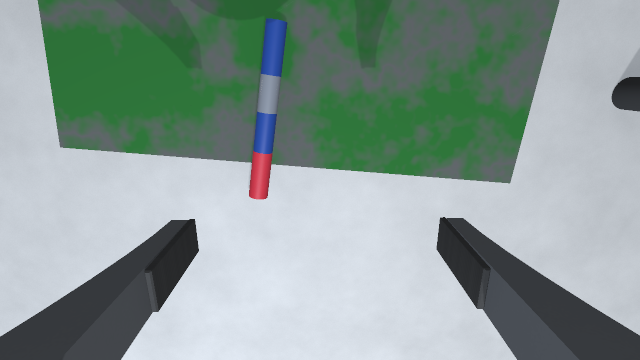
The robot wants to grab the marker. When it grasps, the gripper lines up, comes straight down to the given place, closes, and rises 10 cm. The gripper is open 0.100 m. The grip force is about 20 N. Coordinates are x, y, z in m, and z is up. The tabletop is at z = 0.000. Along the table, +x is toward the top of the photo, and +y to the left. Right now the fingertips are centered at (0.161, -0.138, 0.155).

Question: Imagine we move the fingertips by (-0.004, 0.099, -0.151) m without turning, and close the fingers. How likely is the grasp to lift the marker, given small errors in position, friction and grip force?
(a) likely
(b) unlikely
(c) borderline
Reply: b
